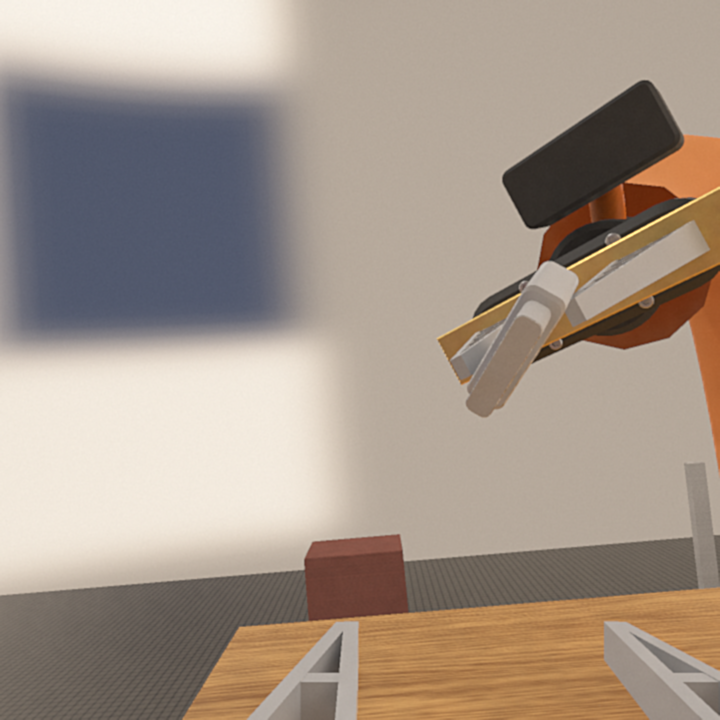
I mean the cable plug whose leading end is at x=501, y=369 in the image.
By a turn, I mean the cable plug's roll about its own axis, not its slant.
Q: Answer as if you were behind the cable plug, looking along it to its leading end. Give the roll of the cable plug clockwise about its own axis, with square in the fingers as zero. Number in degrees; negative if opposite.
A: 31
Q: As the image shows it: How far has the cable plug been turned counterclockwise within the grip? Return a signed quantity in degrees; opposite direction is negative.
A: 31
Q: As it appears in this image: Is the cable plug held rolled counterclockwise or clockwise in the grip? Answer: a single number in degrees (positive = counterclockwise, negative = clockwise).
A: 31
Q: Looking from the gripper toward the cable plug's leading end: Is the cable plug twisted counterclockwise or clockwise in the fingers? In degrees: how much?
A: 31° clockwise
